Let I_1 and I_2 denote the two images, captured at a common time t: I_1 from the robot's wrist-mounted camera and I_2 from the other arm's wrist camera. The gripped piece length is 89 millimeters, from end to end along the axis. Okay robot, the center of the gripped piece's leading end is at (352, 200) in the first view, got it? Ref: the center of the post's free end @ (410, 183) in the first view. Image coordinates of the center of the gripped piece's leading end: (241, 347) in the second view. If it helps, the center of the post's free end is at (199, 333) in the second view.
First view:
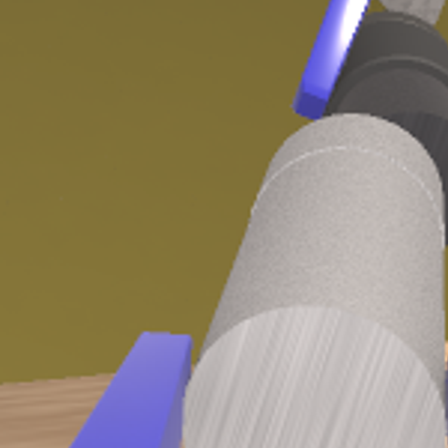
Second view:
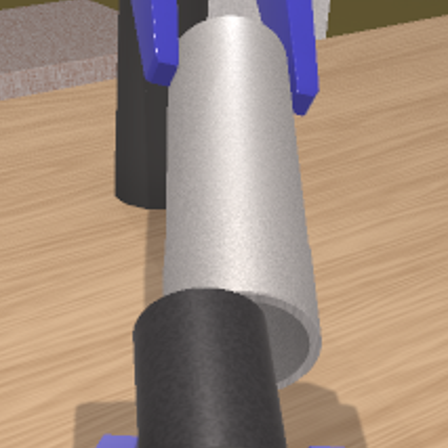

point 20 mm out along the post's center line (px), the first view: (419, 220)
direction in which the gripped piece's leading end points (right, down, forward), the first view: [0.19, -0.24, 0.95]
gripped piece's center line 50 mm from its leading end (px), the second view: (232, 172)
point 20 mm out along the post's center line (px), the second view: (191, 254)
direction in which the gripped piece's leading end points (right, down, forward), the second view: [-0.06, 0.71, -0.70]
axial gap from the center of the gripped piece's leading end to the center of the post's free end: 1.2 mm
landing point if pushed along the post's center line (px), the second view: (242, 352)
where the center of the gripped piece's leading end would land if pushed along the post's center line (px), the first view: (351, 198)
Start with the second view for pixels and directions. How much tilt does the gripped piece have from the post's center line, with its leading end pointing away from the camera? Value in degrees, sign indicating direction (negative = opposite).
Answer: -2
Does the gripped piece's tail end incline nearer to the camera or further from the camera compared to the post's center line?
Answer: further
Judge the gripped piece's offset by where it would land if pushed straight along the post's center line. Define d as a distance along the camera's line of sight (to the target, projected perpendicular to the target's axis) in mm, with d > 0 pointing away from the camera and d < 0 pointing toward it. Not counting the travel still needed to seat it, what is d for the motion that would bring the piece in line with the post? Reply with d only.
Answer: -6.6
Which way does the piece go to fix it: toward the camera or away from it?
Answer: Toward the camera, 6.6 mm.
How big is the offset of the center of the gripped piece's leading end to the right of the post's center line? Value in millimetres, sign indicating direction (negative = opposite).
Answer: +7.1
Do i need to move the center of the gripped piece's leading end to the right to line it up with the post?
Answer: no
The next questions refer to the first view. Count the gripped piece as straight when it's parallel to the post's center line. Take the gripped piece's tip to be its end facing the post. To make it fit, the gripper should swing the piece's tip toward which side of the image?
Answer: Left
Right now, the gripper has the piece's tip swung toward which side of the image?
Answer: Right
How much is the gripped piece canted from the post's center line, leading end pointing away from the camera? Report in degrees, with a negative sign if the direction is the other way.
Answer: +1
